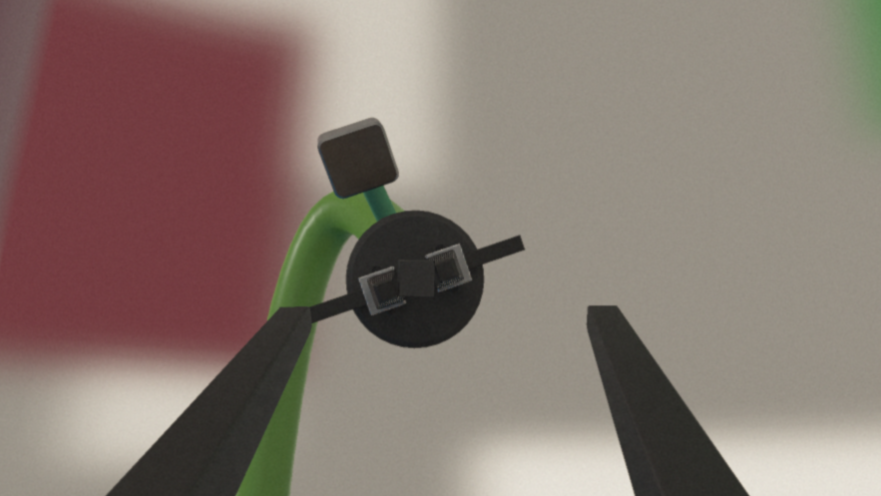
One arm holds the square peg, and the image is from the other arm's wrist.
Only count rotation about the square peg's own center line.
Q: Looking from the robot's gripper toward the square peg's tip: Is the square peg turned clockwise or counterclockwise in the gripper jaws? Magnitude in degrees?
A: 20° counterclockwise

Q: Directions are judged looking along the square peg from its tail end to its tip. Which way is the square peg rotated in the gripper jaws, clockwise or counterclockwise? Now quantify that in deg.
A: 20° counterclockwise

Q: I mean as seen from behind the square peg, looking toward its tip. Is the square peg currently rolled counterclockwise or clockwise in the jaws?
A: counterclockwise

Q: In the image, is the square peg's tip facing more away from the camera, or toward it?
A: toward

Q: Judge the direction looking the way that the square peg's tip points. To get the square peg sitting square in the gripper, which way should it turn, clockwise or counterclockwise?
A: clockwise
